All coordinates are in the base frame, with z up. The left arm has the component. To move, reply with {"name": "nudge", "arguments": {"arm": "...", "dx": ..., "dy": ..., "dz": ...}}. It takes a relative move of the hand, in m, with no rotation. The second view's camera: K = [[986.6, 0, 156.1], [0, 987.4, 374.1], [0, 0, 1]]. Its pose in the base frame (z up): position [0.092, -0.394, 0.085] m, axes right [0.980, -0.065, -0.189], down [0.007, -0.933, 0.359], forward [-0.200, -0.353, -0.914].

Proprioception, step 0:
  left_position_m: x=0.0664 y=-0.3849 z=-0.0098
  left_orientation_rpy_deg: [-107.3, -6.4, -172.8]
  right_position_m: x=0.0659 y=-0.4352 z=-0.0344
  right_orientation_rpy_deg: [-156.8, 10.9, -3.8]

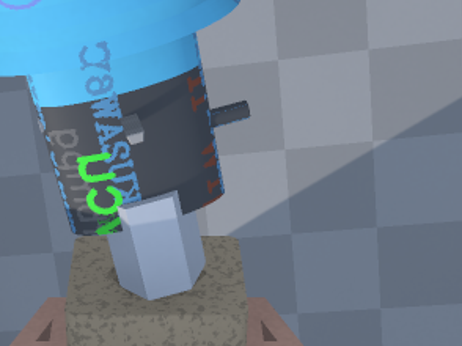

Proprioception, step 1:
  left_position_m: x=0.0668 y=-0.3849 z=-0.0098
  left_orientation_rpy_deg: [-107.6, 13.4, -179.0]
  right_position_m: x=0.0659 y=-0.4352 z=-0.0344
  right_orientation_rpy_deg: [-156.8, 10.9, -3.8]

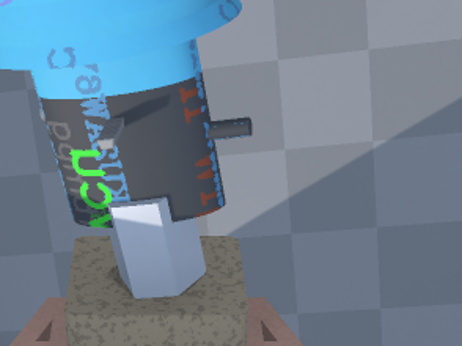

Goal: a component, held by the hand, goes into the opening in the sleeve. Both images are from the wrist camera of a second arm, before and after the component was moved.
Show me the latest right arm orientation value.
[-156.8, 10.9, -3.8]

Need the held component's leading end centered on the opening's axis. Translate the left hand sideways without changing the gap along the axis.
{"name": "nudge", "arguments": {"arm": "left", "dx": -0.0012, "dy": 0.0007, "dz": -0.0024}}
